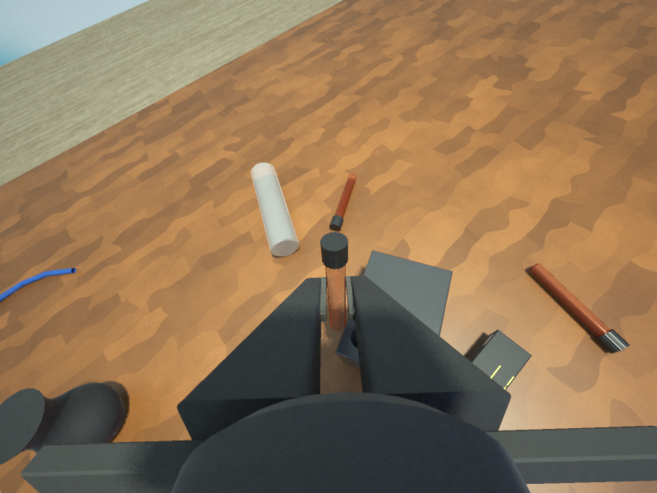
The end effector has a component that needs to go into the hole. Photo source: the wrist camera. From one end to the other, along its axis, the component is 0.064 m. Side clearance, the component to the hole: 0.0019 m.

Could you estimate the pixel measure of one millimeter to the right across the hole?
1.8

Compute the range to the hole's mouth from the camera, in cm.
16.1 cm

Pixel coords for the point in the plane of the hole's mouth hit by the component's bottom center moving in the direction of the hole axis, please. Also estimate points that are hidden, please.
[340, 328]

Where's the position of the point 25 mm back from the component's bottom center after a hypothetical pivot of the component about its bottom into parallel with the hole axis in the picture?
[331, 311]

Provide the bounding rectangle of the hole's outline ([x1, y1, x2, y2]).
[350, 326, 372, 349]

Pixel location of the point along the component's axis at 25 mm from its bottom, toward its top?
[336, 298]

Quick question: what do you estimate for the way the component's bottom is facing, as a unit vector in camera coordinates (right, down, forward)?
[0.05, 0.71, 0.70]

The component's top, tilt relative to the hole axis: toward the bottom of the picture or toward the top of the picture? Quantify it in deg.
15° up

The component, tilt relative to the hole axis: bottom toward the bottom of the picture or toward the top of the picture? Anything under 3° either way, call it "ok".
Down

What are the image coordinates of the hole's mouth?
[361, 337]

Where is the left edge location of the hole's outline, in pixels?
[350, 338]

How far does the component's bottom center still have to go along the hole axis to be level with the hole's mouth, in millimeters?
Can't tell exactly from nearly end-on: probably 5 to 22 mm. A look from the side would settle it.

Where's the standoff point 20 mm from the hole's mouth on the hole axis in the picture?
[359, 329]

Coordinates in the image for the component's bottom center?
[338, 324]

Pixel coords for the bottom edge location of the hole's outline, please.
[362, 349]

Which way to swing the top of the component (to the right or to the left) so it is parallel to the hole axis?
Left

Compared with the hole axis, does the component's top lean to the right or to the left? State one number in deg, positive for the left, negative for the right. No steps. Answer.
-6

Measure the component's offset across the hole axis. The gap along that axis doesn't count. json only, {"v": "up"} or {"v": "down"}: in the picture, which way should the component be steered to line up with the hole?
{"v": "down"}

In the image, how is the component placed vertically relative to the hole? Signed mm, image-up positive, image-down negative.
+5.5 mm
